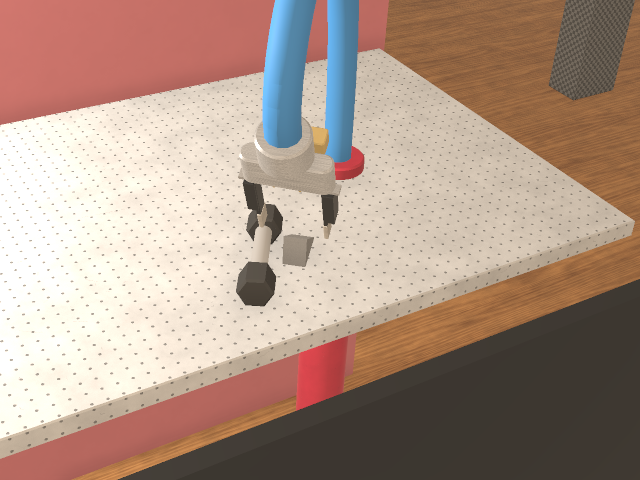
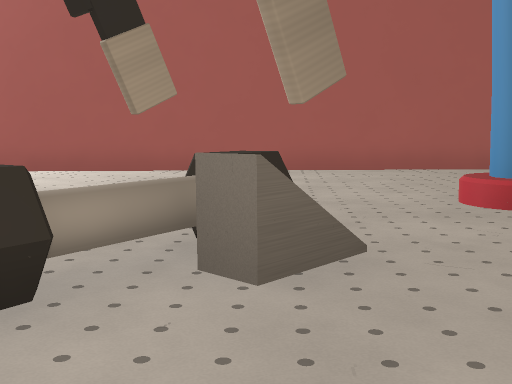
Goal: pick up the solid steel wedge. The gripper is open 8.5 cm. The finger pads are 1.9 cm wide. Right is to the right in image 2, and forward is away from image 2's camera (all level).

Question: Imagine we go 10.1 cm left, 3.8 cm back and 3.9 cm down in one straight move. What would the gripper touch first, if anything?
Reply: Nothing
